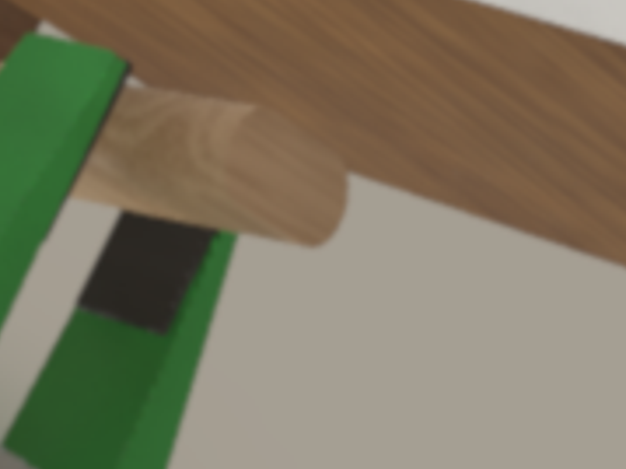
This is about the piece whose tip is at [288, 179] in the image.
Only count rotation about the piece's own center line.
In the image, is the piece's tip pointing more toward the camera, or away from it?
Toward
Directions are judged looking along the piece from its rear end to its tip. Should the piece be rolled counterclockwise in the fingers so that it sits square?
Yes
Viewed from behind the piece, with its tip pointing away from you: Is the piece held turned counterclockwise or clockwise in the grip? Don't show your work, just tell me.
Clockwise
